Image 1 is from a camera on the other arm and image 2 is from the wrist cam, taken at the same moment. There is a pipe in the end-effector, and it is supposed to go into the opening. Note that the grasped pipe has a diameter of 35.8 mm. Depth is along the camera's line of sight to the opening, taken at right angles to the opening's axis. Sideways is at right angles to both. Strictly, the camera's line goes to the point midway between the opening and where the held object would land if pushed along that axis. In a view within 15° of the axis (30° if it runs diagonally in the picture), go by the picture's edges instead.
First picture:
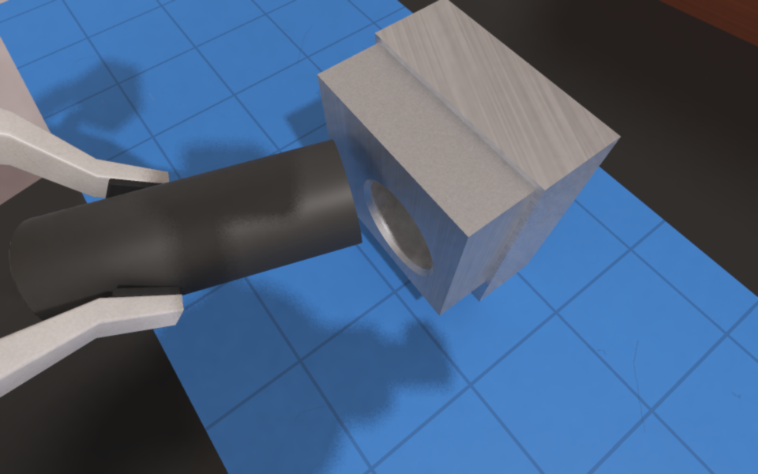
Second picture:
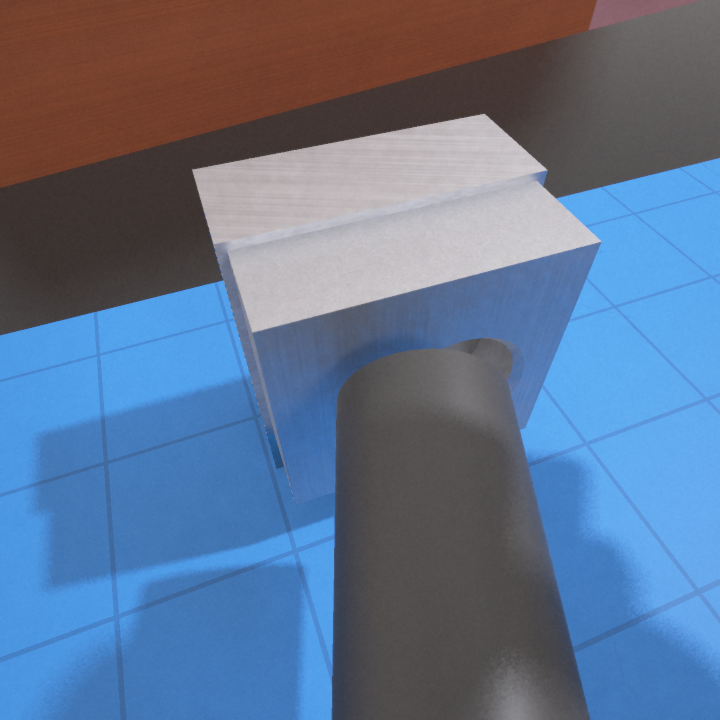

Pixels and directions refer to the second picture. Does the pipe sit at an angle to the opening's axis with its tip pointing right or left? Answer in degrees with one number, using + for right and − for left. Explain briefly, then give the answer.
Tip at (422, 404)
50 mm back along its center line: (452, 683)
If it were straight, that would be at (558, 659)
The difference has a component of 101.3 px left
At about 6.66 px/mm, that's 101.3 / 6.66 = 15.2 mm
Its rear end leans asin(15.2 / 50) = 18° that way, so its tip points right
=> 18

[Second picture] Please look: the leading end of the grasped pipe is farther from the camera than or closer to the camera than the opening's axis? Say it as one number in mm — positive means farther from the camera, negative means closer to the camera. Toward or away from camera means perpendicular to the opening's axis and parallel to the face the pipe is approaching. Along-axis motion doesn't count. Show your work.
The second picture: tip at (422, 404), opening at (448, 397)
The first picture: tip at (346, 192), opening at (396, 229)
Let g be the gap along the axis, d the offset away from the second picture's camera, and s the offset to the right in the second picture
s ≈ -6.0 mm
In the second picture it looks -1.5 mm out along the axis: 0.87 g + 0.49 d + 0.01 s = -1.5
In the first picture it looks -19.6 mm across the axis (down is positive): 0.69 d + 0.72 s = -19.6
Solving: g = 10.8 mm, d = -22.1 mm
=> -22.1
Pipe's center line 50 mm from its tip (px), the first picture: (198, 233)
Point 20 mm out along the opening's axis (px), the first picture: (351, 258)
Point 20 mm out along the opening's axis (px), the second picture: (487, 464)
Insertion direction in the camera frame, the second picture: [-0.34, -0.72, 0.61]
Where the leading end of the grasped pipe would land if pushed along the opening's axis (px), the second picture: (402, 366)
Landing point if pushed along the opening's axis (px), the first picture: (373, 176)
